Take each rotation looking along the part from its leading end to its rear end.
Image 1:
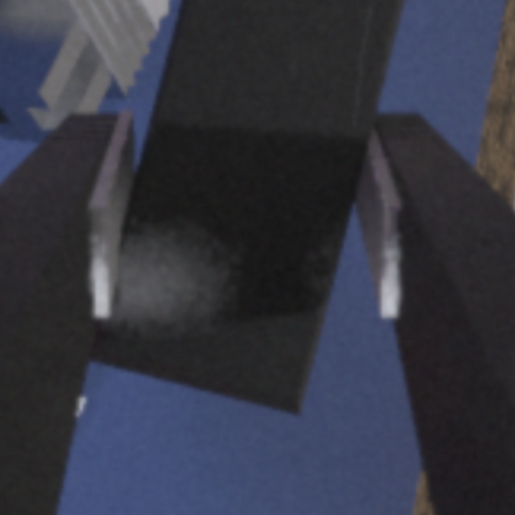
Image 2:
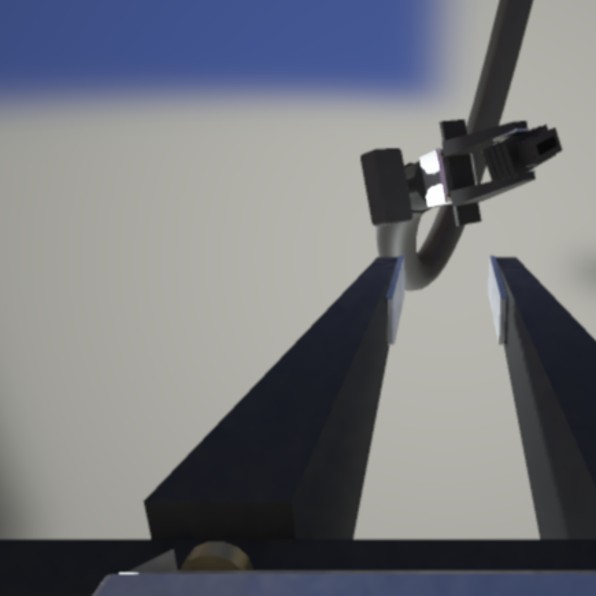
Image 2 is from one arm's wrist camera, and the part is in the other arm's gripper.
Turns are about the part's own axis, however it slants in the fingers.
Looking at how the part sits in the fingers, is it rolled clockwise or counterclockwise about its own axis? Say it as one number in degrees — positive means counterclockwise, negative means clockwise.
15
